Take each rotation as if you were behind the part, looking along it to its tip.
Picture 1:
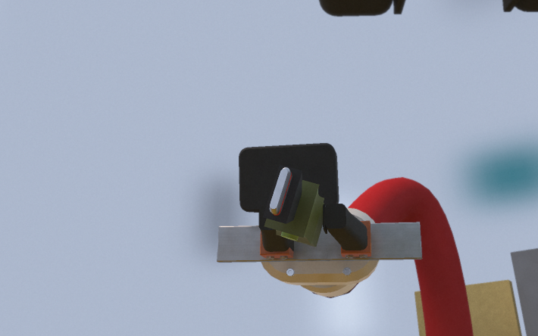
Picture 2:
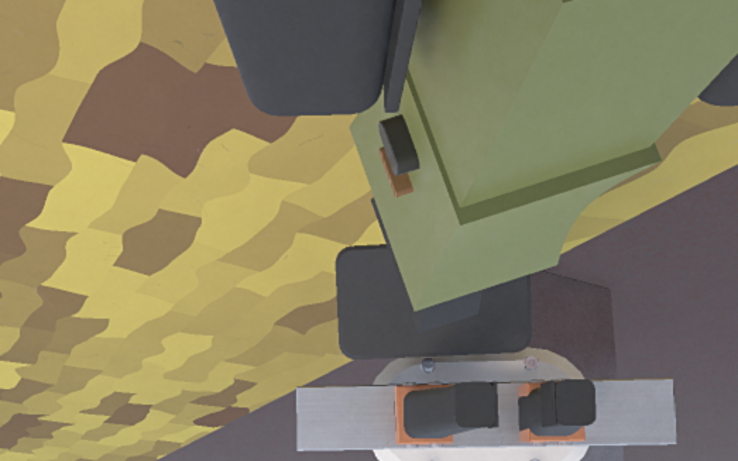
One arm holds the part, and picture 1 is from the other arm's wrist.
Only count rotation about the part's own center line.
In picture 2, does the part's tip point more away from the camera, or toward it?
away
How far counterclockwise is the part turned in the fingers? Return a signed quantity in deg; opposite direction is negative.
17.1
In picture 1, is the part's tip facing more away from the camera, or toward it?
toward
